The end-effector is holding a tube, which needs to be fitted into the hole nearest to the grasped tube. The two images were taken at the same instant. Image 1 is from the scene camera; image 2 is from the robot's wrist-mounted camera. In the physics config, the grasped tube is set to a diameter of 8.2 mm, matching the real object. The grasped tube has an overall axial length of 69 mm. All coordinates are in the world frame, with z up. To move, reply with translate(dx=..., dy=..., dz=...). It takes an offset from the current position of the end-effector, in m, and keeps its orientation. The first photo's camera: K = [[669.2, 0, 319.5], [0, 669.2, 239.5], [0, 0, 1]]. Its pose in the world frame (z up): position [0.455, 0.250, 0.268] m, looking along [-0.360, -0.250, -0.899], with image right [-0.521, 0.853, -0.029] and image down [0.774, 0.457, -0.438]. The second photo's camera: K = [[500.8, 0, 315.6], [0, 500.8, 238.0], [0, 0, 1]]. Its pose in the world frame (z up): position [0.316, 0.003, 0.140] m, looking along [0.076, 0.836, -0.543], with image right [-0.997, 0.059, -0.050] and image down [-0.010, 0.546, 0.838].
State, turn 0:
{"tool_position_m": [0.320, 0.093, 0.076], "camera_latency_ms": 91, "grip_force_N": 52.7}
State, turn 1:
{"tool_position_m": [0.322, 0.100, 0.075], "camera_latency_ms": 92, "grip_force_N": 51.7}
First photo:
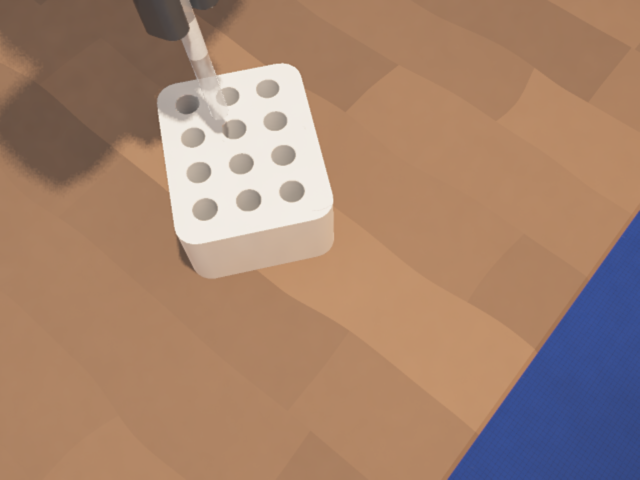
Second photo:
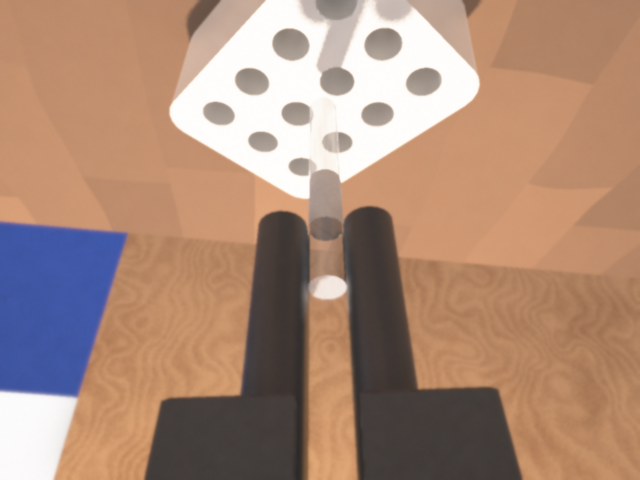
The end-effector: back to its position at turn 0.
translate(dx=-0.002, dy=-0.007, dz=0.001)

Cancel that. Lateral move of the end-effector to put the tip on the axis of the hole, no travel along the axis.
translate(dx=-0.004, dy=0.002, dz=0.000)
